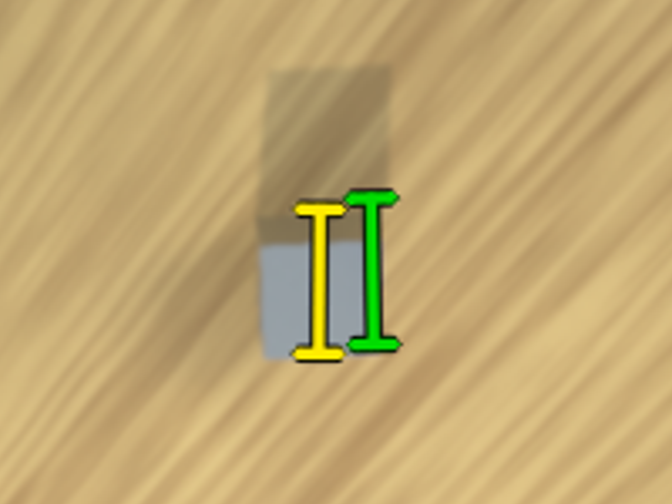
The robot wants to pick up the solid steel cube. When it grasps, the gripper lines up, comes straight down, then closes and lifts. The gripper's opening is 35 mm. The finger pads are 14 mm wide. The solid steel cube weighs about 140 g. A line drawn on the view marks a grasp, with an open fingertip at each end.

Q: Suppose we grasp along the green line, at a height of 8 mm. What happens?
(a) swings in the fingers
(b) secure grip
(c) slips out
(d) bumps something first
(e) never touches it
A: b
